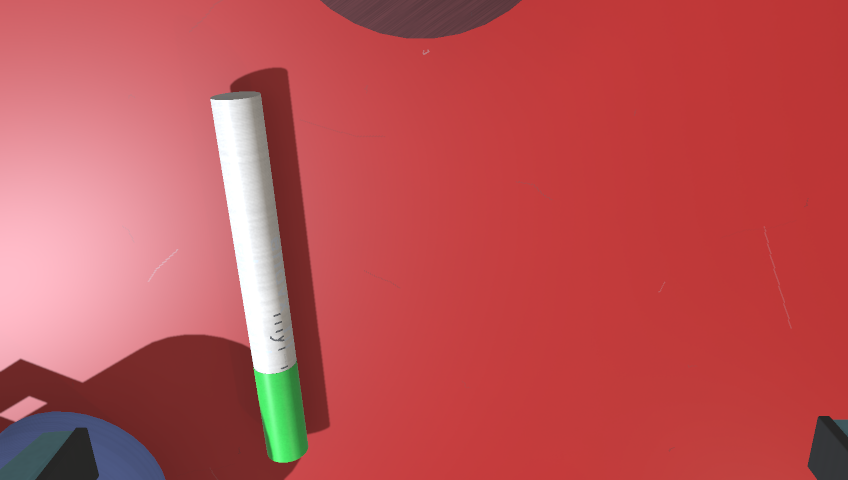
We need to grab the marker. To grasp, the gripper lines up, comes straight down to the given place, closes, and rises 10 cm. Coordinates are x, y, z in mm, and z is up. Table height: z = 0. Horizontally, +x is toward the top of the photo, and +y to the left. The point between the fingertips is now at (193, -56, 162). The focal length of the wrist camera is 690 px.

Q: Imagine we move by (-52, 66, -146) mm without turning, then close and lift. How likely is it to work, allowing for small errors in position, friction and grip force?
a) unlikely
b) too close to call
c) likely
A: a
